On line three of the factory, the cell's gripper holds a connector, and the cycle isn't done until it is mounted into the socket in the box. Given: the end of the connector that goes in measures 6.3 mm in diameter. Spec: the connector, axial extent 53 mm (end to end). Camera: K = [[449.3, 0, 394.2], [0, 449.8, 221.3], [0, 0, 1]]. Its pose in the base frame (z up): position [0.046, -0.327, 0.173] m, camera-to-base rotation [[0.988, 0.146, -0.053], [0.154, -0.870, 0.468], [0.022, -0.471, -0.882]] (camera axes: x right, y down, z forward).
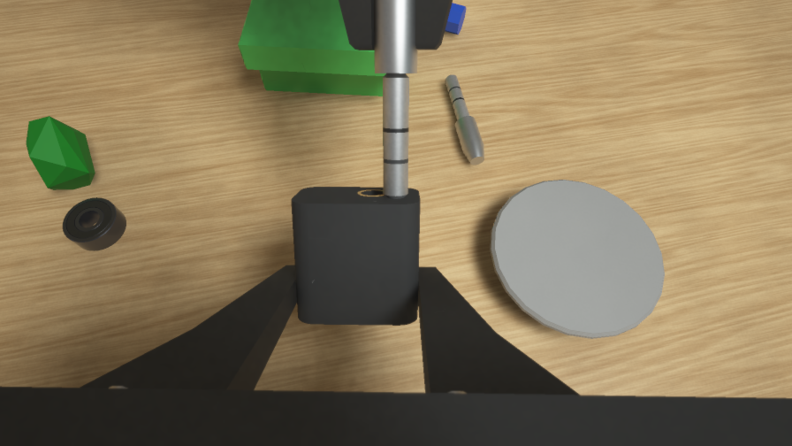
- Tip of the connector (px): (395, 196)
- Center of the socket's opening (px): (373, 193)
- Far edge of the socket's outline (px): (373, 190)
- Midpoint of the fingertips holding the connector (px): (395, 49)
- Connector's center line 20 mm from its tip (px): (395, 116)
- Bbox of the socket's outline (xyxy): [360, 190, 385, 195]
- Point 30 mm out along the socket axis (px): (372, 75)
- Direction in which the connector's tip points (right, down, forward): [0.00, 0.95, 0.30]
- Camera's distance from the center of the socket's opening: 12.1 cm
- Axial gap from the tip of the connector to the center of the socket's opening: 0.2 mm
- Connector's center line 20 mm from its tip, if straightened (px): (396, 116)
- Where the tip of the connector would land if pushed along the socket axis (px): (395, 197)

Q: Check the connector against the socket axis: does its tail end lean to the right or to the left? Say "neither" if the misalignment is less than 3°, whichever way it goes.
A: neither

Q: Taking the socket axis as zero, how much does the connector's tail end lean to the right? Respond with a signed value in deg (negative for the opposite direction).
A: 0

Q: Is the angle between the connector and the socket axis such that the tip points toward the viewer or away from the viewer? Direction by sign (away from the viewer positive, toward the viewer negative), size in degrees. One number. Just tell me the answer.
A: +2

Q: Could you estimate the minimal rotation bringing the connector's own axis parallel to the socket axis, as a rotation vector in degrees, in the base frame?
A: [-2, 0, 0]

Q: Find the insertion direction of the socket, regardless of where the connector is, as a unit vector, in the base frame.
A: [0.12, -0.71, -0.70]

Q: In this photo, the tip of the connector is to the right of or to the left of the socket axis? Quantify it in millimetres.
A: Right, 5.9 mm

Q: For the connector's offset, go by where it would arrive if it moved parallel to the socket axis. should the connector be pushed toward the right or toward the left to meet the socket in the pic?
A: toward the left

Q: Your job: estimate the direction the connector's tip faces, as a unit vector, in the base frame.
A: [0.12, -0.69, -0.72]

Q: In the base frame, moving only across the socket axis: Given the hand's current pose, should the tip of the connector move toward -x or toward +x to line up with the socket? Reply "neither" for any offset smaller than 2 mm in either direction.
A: -x

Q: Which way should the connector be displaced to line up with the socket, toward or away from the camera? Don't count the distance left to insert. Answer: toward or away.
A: away

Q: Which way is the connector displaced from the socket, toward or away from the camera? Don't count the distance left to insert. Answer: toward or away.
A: toward
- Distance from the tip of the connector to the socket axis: 8.0 mm
